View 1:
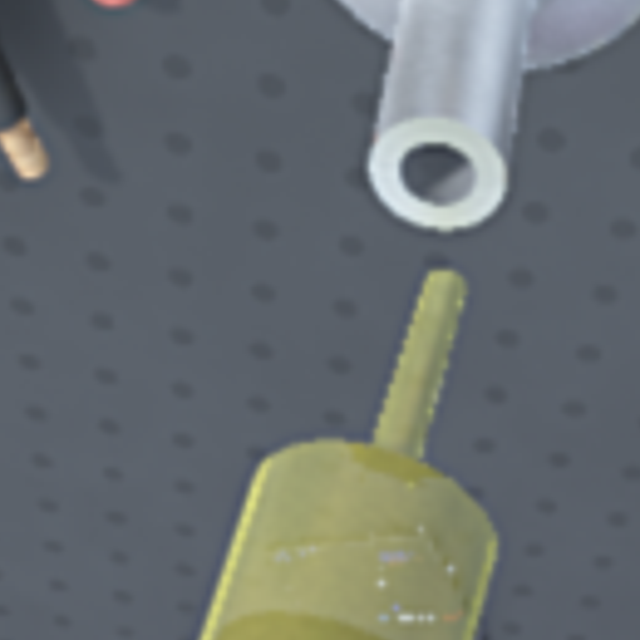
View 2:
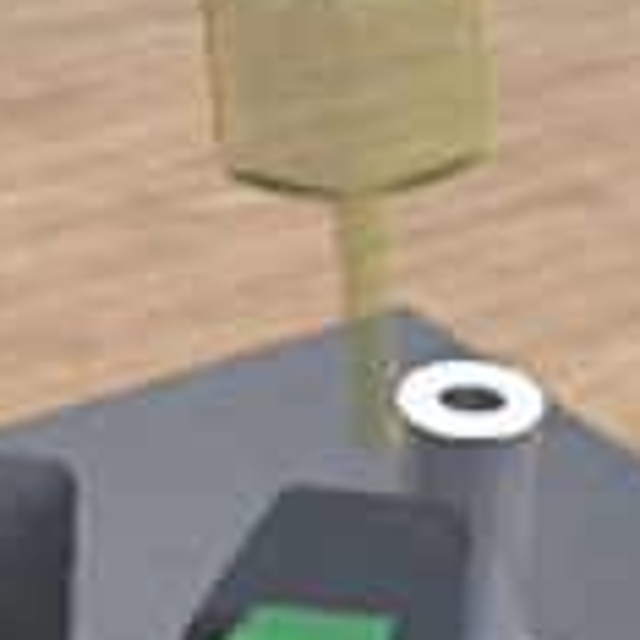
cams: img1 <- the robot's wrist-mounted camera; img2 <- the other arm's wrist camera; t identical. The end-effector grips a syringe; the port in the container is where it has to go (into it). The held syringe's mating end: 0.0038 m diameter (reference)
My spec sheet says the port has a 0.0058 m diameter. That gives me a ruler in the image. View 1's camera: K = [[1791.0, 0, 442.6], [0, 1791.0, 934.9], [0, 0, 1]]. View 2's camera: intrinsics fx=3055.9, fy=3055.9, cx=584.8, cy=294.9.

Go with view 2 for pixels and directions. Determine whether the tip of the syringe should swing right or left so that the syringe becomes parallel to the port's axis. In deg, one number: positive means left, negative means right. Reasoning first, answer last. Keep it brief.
Tip at (377, 443)
30 mm back along its center line: (346, 39)
If it were straight, that would be at (400, 46)
The difference has a component of 55.4 px left
At about 15.26 px/mm, that's 55.4 / 15.26 = 3.6 mm
Its back end leans asin(3.6 / 30) = 7° that way, so its tip points right
Answer: 7
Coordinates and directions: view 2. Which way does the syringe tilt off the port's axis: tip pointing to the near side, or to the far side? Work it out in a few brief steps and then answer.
If it were straight, the syringe would be seen about 60° from end-on
It's seen about 63° from end-on
Its back end leans 63 - 60 = 3° to the far side, so its tip points to the near side
Answer: Near side
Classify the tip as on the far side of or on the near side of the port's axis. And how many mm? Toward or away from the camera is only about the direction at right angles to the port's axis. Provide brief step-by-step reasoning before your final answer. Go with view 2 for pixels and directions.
View 2: tip at (377, 443), port at (471, 399)
View 1: tip at (447, 283), port at (437, 174)
Let g be the gap along the axis, d the offset away from view 2's camera, and s the offset to the right in view 2
s ≈ -6.5 mm
In view 2 it looks -3.6 mm out along the axis: 0.88 g + 0.48 d + 0.01 s = -3.6
In view 1 it looks 7.6 mm out along the axis: 0.68 g - 0.45 d - 0.58 s = 7.6
Solving: g = 0.3 mm, d = -8.0 mm
Answer: Near side, 8.0 mm
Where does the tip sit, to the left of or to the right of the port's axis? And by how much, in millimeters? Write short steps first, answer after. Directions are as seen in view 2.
Tip at (377, 443), port at (471, 399)
Gap along the axis ≈ 0.3 mm
Pushed straight in, it lands at (377, 447)
Its miss has a component of 91.2 px left
Scale that way ≈ 14.06 px/mm
Offset = 91.2 / 14.06 = 6.5 mm
Answer: Left, 6.5 mm
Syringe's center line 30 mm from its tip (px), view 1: (348, 607)
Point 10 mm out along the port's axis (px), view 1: (419, 277)
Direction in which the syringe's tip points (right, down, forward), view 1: [0.24, -0.91, 0.35]
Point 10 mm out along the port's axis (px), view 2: (481, 276)
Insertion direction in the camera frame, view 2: [-0.08, 0.89, 0.45]
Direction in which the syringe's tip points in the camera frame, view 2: [0.04, 0.91, 0.42]
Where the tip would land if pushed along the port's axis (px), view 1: (447, 280)
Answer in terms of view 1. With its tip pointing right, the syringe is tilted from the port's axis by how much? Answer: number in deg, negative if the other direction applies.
6
